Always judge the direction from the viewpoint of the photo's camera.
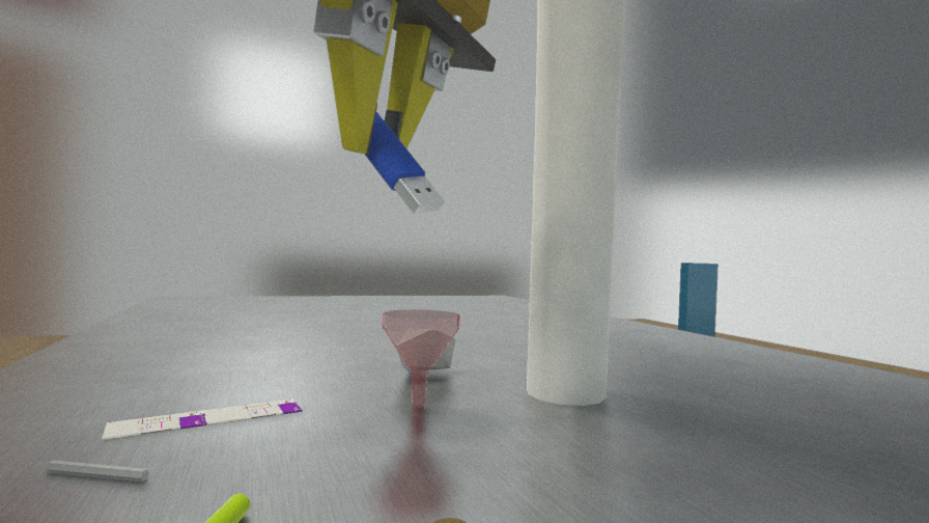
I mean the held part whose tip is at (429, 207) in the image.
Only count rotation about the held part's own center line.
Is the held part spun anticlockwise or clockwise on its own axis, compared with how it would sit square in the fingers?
Anticlockwise
